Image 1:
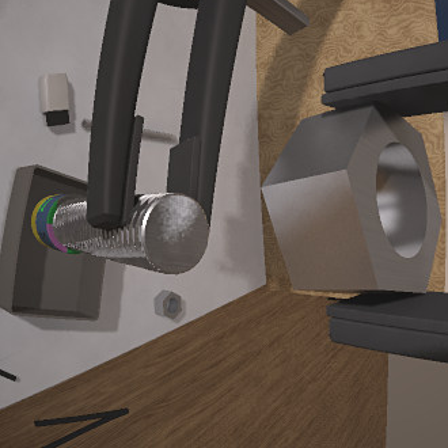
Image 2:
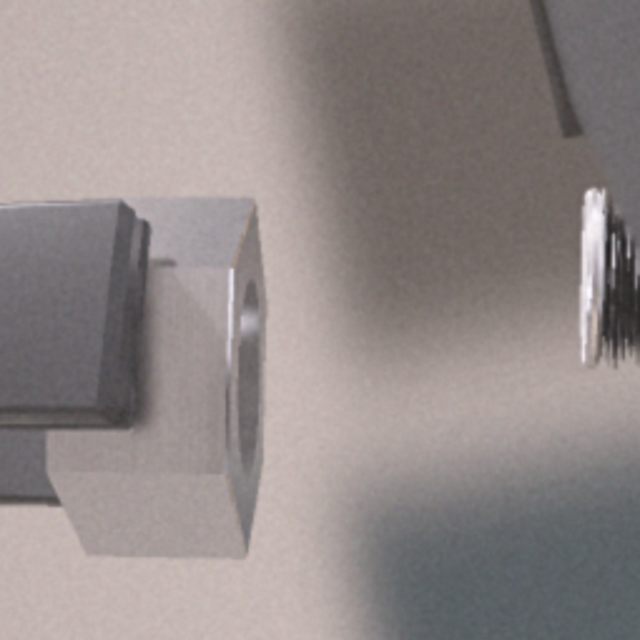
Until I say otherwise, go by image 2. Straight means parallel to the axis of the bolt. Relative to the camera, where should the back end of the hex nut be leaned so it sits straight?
Away from the camera

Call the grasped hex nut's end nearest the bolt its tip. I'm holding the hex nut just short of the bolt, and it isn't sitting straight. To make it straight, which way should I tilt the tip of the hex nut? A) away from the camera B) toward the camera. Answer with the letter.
B

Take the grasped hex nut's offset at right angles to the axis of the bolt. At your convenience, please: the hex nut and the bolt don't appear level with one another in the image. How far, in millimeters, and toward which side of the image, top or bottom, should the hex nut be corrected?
Toward the top, 10.3 mm

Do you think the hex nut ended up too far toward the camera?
Yes
